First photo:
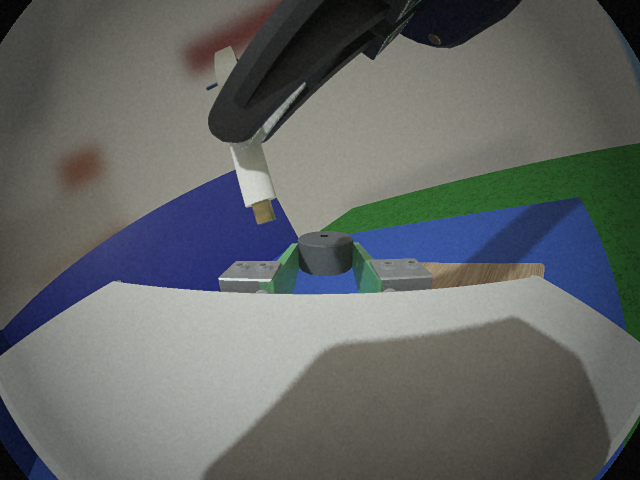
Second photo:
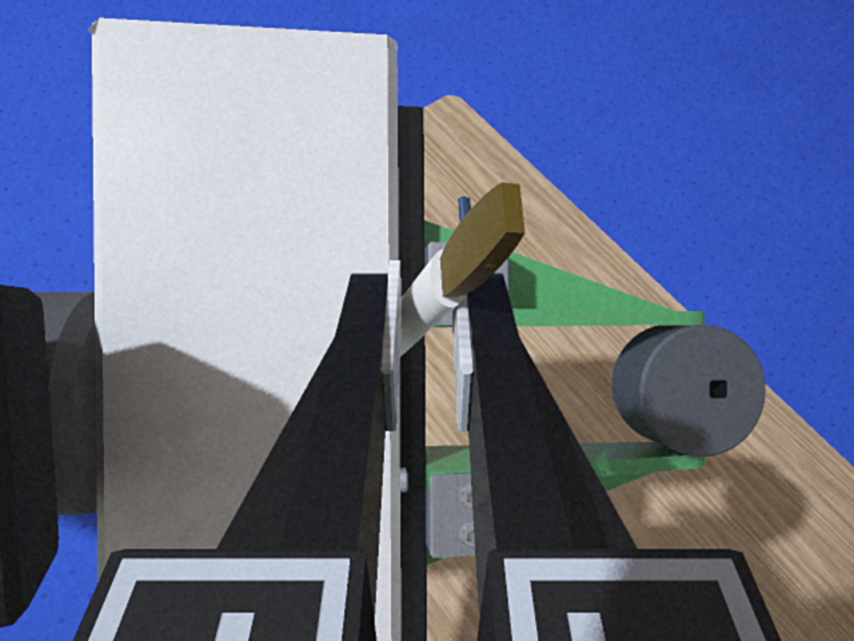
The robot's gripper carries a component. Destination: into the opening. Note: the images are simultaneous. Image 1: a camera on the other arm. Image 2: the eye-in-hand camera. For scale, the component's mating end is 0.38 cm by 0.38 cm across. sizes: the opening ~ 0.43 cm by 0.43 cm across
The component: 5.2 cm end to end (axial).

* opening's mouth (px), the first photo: [324, 235]
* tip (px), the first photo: [266, 222]
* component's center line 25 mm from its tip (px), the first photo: [239, 123]
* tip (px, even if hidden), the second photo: [388, 342]
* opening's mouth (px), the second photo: [718, 389]
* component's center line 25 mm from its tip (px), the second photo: [429, 298]
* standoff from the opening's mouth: 23.9 mm
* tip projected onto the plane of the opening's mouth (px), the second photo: [385, 337]
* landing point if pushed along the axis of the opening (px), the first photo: [276, 313]

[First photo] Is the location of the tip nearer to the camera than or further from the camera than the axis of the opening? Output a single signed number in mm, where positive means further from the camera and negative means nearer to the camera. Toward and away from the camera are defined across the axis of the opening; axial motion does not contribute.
-73.3

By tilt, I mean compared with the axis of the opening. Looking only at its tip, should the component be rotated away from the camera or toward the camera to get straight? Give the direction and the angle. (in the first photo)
Away from the camera, 13°

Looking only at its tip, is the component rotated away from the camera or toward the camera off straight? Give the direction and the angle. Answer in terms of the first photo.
Toward the camera, 13°

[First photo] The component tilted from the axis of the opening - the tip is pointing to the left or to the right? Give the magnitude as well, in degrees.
right, 15 degrees

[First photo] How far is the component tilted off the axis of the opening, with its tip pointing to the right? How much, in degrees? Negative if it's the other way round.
15

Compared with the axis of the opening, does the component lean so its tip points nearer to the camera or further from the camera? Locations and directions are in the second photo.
nearer

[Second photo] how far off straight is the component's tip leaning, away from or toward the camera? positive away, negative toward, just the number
-7°
